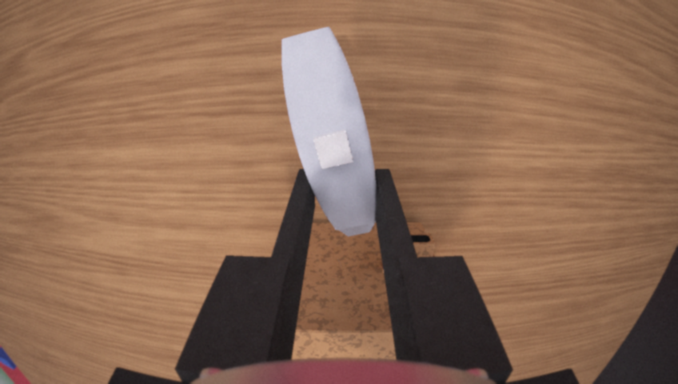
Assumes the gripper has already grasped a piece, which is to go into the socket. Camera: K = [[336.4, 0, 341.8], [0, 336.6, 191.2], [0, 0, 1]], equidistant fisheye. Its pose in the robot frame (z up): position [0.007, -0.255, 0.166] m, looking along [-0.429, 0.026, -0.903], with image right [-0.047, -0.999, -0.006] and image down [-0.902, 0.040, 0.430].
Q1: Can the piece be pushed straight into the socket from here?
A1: Not yet. Swing the piece's rear end 13.3 degrees to the right, pivoting on its tip. Move the piece 21.9 mm to the right and 3.7 mm further from the camera. Then guide it straight in.
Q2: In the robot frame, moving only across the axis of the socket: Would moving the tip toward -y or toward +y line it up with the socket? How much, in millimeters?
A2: -y, 22.1 mm
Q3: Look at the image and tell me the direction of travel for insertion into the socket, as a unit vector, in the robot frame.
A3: [-1.00, 0.05, 0.00]
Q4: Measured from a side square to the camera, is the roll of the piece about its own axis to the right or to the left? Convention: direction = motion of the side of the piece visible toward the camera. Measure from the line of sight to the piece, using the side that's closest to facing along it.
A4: left
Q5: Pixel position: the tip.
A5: (358, 232)
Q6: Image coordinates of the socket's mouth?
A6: (409, 238)
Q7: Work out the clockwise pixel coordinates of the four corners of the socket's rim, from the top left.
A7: (387, 235), (428, 234), (431, 242), (388, 242)
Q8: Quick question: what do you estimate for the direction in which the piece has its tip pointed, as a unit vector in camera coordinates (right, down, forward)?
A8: [0.23, 0.88, 0.41]
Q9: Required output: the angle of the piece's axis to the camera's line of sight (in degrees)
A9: 58.1 degrees
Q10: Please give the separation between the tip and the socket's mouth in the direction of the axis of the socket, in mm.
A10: 3.7 mm
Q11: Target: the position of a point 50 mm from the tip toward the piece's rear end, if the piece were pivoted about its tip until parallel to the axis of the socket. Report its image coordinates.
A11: (361, 114)
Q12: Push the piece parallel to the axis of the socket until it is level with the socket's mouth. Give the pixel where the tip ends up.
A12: (358, 239)
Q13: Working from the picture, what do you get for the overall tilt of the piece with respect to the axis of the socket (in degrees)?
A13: 13.4 degrees
